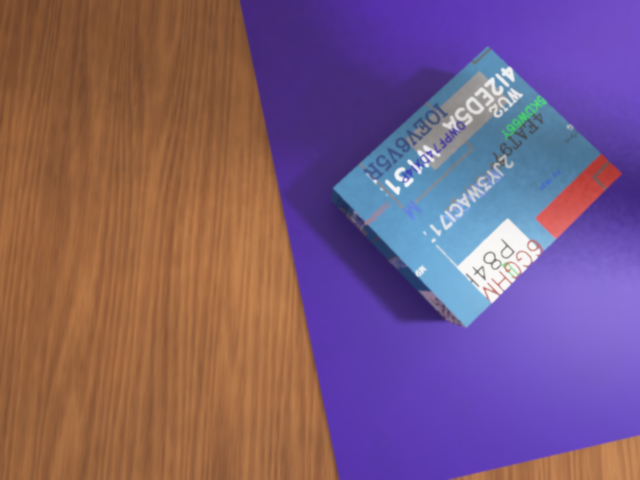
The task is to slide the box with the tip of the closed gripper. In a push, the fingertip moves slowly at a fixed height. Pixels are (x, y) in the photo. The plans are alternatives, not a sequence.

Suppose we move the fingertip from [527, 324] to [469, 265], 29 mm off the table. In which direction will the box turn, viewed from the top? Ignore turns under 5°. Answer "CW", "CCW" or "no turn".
CW

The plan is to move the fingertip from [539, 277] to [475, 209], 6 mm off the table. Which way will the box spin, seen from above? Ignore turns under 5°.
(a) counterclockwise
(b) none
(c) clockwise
b

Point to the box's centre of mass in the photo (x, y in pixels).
[466, 187]

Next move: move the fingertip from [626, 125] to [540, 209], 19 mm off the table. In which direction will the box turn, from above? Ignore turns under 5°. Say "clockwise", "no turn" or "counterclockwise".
clockwise

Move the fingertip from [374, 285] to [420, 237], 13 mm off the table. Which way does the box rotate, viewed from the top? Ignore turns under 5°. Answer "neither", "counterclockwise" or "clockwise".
neither

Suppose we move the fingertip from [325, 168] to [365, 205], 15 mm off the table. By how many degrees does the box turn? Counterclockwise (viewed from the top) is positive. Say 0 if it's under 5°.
15
